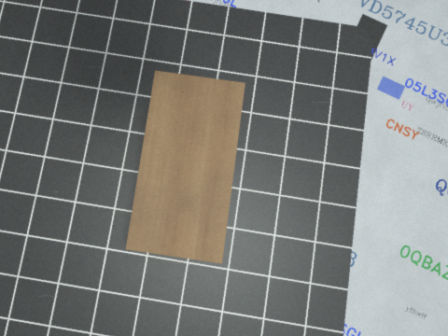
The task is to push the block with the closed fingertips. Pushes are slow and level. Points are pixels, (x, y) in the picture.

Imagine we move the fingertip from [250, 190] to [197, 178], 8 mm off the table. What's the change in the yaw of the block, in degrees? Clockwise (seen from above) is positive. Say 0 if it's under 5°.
0
